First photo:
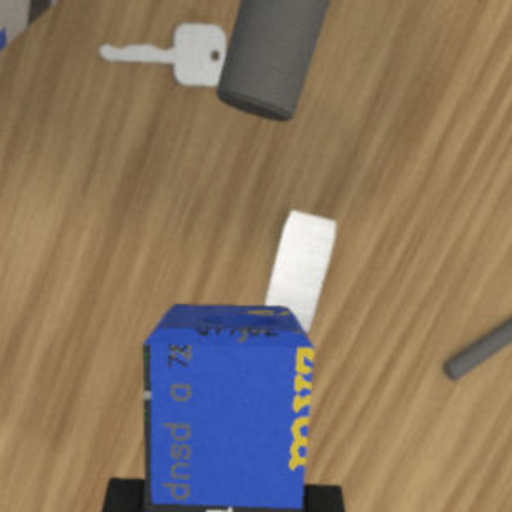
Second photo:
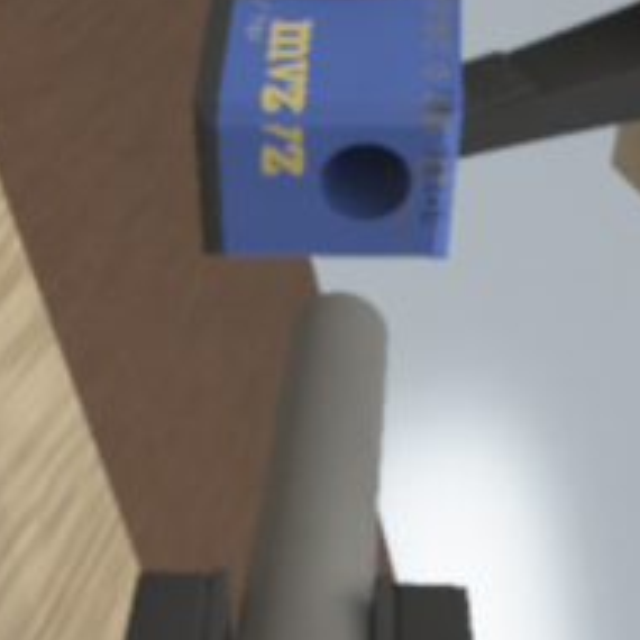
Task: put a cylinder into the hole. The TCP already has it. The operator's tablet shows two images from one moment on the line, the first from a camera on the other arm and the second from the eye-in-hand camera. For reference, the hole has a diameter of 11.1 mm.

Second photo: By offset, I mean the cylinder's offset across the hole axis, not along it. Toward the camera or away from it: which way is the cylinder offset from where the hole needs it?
Toward
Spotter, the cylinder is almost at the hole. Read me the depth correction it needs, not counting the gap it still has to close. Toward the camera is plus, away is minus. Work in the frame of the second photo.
-0.6 mm
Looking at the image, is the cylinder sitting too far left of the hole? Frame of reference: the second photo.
Yes
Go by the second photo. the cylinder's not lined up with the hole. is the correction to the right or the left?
to the right
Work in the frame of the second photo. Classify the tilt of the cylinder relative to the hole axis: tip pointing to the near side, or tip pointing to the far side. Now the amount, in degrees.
Far side, 16°
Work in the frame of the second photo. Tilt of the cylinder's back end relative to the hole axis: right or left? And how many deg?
Left, 1°
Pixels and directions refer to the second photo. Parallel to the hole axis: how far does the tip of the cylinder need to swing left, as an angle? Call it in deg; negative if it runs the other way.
1
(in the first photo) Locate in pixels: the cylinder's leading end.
(253, 109)
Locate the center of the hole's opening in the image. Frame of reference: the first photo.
(240, 320)
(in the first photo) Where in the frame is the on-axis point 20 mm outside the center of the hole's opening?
(246, 167)
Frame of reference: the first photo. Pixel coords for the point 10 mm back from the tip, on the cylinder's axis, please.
(278, 24)
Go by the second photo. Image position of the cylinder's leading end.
(337, 335)
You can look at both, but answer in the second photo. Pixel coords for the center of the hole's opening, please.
(364, 182)
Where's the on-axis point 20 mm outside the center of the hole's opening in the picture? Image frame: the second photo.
(358, 296)
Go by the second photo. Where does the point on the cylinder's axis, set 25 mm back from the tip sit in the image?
(323, 457)
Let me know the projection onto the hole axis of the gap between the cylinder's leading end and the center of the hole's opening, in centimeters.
2.71 cm
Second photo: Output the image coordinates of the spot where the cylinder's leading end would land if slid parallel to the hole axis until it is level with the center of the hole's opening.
(348, 178)
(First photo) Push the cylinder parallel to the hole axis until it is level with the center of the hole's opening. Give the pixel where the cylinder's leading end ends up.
(244, 318)
